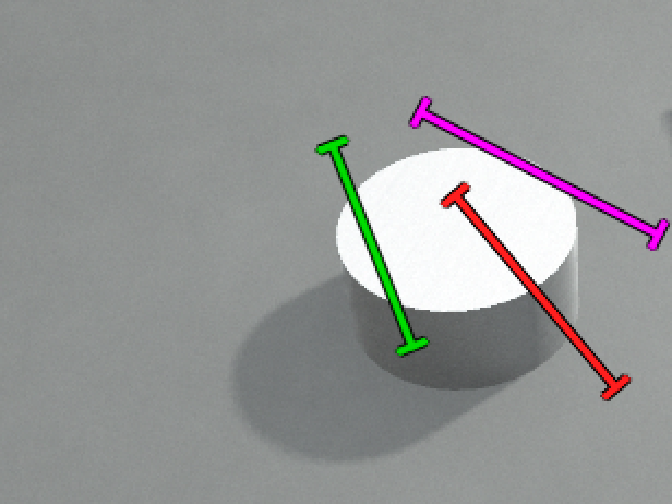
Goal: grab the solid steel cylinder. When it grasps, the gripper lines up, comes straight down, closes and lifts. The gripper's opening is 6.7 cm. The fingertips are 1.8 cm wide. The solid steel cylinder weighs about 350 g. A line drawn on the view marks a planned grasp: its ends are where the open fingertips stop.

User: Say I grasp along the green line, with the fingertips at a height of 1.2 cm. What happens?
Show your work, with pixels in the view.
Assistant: Open fingertips: (332, 145) and (412, 346)
Way in: a finger hits the solid steel cylinder at (452, 298).
Answer: A finger hits the solid steel cylinder on the way in.
